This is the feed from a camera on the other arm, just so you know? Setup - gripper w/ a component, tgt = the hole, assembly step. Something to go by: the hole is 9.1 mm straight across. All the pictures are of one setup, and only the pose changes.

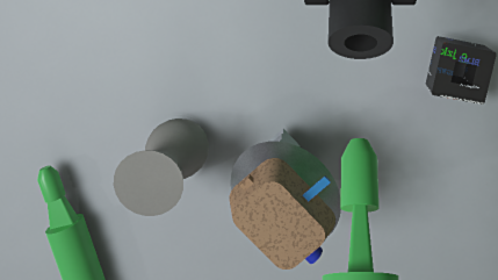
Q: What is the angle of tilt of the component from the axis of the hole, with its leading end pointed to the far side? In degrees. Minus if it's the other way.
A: 0

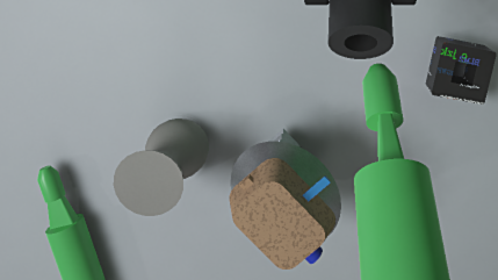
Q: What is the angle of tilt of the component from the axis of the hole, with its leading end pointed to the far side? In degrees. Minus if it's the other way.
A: 10

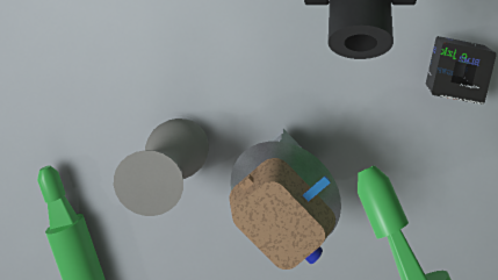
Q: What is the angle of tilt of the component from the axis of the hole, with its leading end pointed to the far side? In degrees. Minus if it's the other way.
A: -18
